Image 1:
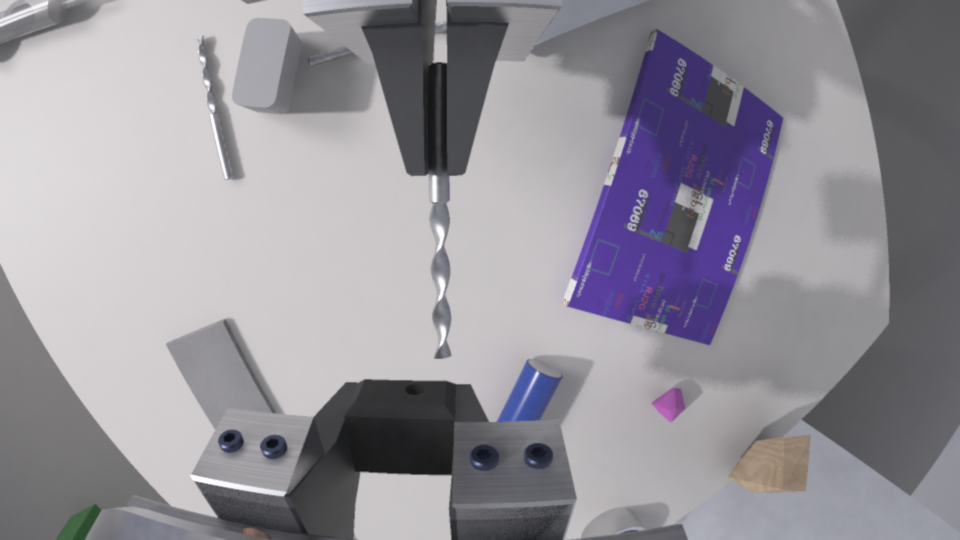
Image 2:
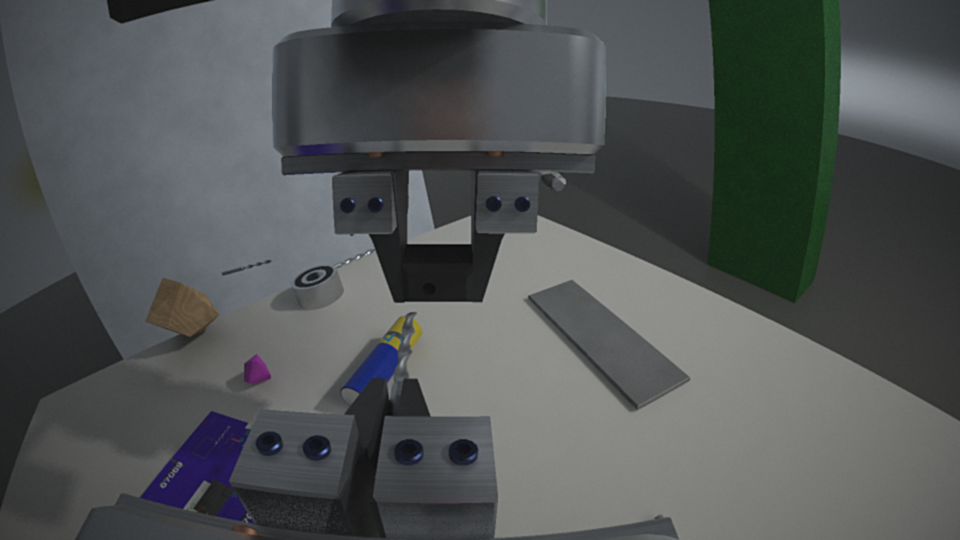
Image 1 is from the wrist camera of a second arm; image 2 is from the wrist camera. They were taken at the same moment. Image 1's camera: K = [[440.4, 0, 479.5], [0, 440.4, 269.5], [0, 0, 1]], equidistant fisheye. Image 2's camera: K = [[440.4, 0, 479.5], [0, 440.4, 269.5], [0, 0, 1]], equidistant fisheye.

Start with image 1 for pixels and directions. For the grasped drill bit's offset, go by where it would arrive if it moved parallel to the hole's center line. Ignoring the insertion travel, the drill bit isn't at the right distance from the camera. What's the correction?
Bring it closer to the camera.
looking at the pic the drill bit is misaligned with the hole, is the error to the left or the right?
to the right
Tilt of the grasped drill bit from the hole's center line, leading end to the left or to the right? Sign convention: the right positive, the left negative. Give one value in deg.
0
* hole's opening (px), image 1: [415, 389]
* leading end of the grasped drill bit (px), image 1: [442, 356]
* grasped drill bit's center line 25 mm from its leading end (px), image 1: [440, 246]
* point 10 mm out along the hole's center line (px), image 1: [412, 347]
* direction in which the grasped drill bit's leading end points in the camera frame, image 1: [0.00, 0.96, 0.28]
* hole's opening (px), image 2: [428, 289]
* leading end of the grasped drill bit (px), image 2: [410, 314]
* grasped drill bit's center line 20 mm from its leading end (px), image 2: [405, 353]
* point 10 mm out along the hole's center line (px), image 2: [427, 305]
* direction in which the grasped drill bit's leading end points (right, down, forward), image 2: [-0.05, -0.45, 0.89]
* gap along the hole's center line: 4.5 mm
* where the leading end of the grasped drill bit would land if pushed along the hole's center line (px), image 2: [412, 307]
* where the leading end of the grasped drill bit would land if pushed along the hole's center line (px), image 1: [443, 374]
